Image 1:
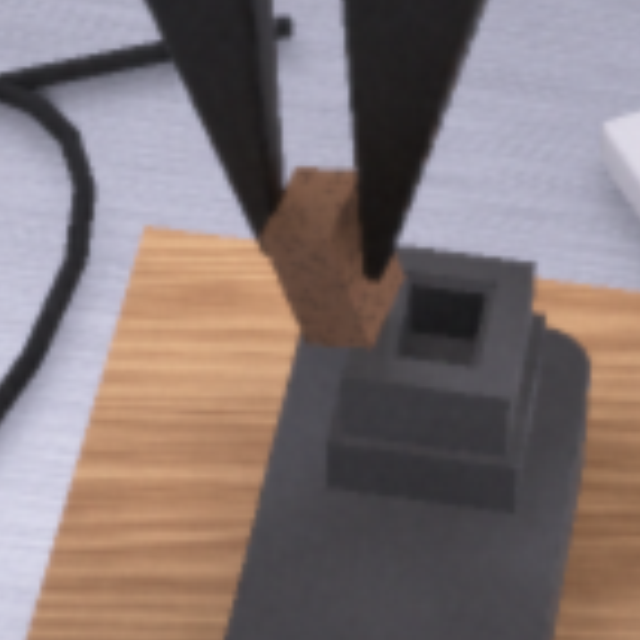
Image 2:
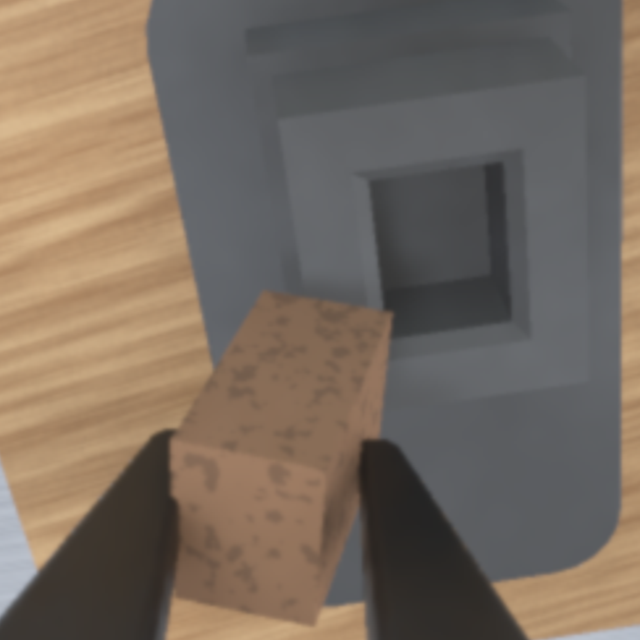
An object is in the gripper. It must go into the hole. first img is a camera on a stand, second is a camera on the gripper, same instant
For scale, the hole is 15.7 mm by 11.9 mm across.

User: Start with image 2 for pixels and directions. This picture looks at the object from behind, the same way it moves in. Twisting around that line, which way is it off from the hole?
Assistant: Clockwise.

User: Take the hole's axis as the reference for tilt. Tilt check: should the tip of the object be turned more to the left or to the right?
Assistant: left

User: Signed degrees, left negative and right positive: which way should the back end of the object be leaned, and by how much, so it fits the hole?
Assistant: +18°

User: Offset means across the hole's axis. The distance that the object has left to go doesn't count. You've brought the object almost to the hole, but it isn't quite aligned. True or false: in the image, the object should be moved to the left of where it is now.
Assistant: False

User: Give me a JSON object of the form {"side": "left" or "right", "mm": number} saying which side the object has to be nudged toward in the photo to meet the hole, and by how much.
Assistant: {"side": "right", "mm": 13.0}

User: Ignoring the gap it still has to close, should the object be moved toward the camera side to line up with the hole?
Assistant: Yes
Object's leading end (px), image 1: (355, 311)
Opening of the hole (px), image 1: (440, 318)
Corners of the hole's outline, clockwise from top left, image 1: (410, 277), (486, 287), (471, 360), (394, 350)
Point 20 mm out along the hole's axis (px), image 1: (445, 225)
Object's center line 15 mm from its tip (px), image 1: (326, 240)
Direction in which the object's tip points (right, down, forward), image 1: [0.26, 0.69, 0.67]
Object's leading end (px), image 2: (322, 375)
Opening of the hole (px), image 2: (445, 260)
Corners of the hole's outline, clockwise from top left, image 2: (370, 186), (507, 166), (515, 328), (388, 347)
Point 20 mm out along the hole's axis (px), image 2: (487, 369)
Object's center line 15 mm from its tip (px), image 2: (275, 475)
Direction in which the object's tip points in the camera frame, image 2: [0.21, -0.55, 0.81]
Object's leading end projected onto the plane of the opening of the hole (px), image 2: (318, 344)
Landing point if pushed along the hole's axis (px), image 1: (355, 338)

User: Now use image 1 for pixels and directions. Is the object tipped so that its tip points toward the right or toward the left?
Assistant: Its tip points toward the right.

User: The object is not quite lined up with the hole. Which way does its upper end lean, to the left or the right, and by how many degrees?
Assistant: To the left, 18°

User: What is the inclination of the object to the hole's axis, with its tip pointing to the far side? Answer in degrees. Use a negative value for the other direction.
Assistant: -2
